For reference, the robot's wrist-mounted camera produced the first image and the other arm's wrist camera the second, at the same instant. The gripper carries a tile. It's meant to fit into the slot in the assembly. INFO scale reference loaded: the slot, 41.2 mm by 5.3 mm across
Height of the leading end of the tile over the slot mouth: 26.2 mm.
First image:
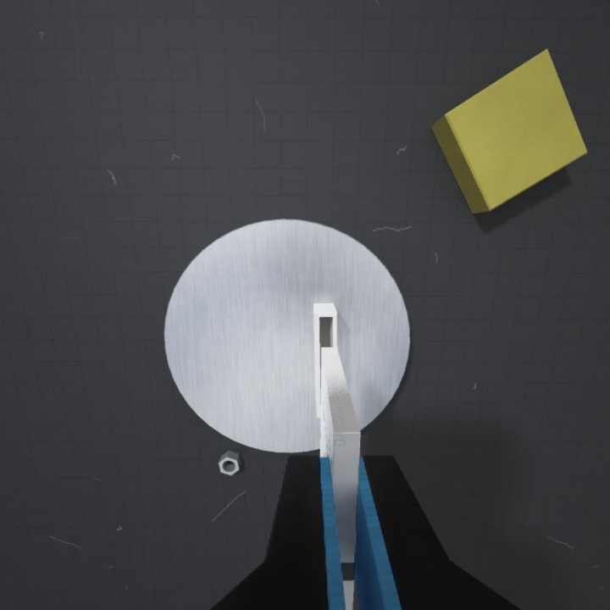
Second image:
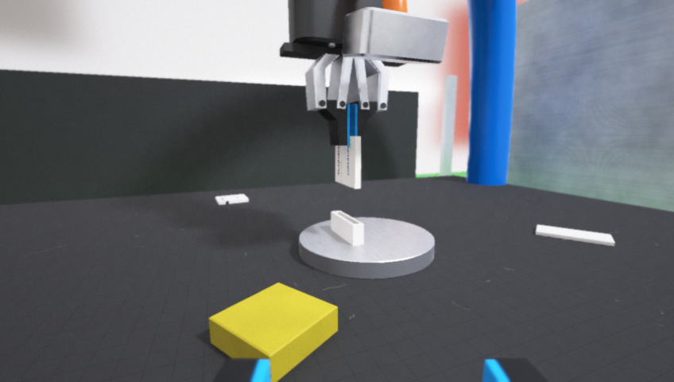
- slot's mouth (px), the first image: [326, 367]
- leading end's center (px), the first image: [328, 409]
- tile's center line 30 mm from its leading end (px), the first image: [339, 495]
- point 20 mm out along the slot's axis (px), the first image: [331, 394]
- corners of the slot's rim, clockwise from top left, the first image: [319, 317], [333, 316], [333, 414], [320, 414]
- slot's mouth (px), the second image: [346, 217]
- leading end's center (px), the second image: [347, 184]
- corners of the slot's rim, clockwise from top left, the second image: [333, 211], [339, 211], [360, 223], [354, 224]
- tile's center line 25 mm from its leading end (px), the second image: [347, 153]
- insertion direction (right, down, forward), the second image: [0.01, 0.98, 0.18]
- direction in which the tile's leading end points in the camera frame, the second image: [0.00, 0.98, 0.17]
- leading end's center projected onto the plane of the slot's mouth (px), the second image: [347, 216]
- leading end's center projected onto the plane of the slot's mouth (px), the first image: [322, 370]
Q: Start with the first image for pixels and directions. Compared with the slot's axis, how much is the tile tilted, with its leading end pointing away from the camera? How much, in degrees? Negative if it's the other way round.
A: 0
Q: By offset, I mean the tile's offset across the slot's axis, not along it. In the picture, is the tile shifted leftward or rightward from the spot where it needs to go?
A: It's shifted leftward.
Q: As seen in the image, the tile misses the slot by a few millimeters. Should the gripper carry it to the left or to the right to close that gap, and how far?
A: To the right, 1.7 mm
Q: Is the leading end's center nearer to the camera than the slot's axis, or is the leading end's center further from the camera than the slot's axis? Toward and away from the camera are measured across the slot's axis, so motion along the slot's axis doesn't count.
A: further
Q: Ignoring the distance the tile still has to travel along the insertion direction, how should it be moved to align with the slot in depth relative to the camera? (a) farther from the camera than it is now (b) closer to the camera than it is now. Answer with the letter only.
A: b
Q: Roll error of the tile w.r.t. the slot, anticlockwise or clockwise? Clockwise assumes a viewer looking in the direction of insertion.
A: clockwise
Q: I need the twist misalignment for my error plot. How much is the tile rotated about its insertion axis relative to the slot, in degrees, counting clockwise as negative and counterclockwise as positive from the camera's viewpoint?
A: -2°
